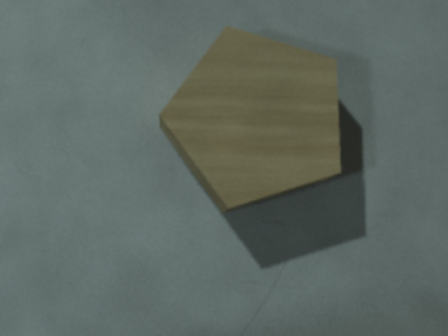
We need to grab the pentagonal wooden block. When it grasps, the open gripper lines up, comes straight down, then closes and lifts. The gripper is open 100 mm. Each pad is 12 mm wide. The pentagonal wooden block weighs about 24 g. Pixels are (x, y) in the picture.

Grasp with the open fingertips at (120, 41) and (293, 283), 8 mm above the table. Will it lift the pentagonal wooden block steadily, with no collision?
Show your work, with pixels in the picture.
Way in: clear.
The fingers overlap it by 9 mm from their tips.
Width at the pads: 44 mm
Once gripped, the pads press on it about 20° from head-on.
Weight: about 24 g
Center of mass: (253, 121), 22 mm horizontally from the middle of where it's gripped
The pads can hold that.
Answer: Yes.
